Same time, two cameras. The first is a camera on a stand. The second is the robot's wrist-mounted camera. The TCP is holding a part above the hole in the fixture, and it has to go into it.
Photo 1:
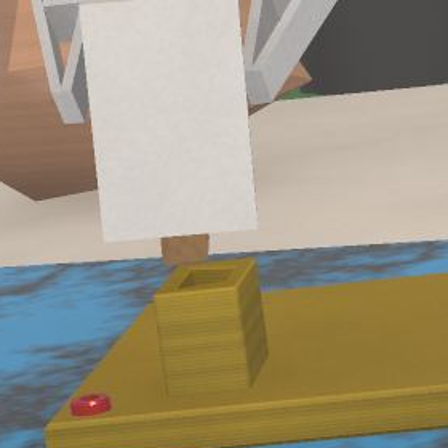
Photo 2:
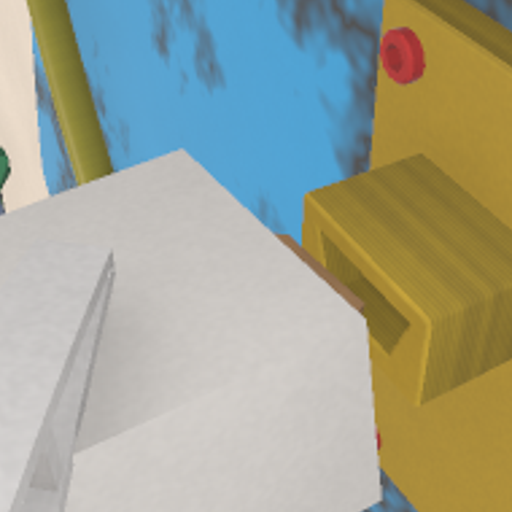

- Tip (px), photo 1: (187, 256)
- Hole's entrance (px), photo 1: (205, 275)
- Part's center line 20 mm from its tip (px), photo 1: (173, 110)
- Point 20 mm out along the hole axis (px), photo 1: (184, 131)
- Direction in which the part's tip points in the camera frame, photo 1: [0.08, 0.96, 0.27]
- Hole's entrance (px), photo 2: (356, 298)
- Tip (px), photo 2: (327, 291)
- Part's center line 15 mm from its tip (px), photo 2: (179, 357)
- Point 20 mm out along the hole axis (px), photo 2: (161, 378)
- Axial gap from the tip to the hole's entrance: 3.0 mm
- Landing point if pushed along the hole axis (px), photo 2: (355, 280)
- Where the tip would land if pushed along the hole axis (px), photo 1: (190, 277)

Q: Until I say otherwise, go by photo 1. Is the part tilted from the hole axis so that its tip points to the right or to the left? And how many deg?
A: Left, 3°

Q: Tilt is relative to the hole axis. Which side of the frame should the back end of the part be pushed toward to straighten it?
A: Left

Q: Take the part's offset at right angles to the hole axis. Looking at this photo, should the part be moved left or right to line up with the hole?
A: It should be moved right.

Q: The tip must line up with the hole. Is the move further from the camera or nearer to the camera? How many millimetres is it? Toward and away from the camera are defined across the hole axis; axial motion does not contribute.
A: Further, 0.1 mm

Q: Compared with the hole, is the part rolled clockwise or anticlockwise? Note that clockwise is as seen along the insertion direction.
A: Anticlockwise

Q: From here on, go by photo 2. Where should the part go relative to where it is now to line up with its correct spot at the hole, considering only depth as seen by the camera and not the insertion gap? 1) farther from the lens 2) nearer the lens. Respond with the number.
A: 1

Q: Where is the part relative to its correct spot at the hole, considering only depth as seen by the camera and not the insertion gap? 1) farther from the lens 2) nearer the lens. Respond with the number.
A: 2

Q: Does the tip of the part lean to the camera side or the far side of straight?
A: It leans to the camera side, by 2°.

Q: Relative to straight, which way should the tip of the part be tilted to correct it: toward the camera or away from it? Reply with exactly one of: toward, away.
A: away
